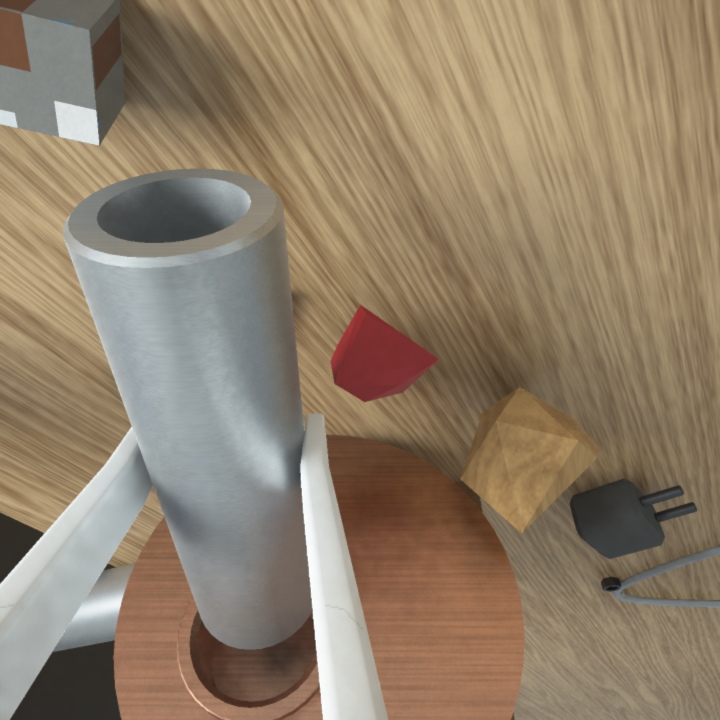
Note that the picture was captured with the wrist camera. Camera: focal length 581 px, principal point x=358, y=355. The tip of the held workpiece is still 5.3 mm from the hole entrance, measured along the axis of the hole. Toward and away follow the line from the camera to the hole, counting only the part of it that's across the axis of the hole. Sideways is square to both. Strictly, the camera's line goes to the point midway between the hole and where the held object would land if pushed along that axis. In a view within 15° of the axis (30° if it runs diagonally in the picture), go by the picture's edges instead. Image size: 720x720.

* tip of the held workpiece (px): x=258, y=588
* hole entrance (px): x=258, y=630
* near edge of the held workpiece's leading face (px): x=279, y=642
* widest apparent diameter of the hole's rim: 134 px
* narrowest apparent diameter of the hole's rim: 117 px
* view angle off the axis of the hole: 19°
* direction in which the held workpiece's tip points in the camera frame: [0.00, 0.77, 0.63]
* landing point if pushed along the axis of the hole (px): x=260, y=594

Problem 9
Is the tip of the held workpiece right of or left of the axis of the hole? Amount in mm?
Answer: right, 4.4 mm

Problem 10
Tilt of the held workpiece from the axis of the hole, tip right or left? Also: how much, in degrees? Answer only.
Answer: left, 3°

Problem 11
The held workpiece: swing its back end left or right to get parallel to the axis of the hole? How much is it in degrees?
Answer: left, 3°

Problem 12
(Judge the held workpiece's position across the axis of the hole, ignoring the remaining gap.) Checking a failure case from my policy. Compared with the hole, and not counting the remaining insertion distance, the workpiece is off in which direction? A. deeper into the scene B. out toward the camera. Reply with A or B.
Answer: A

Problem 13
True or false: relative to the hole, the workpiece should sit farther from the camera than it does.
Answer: False

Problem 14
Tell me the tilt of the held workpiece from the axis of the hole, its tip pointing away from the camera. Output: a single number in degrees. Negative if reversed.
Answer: -8
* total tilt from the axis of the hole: 8°
